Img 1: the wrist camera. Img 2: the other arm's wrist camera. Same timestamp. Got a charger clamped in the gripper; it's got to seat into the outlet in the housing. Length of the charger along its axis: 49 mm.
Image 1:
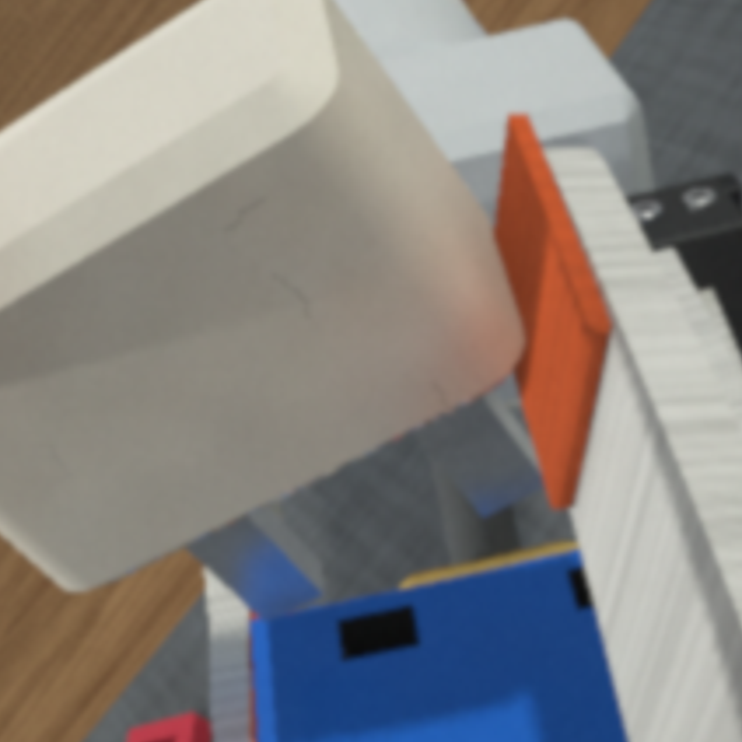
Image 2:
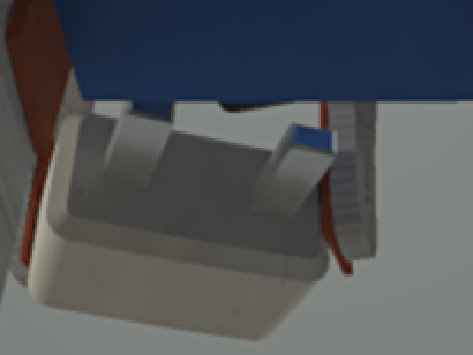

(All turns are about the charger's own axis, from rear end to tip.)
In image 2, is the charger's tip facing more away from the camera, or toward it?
toward
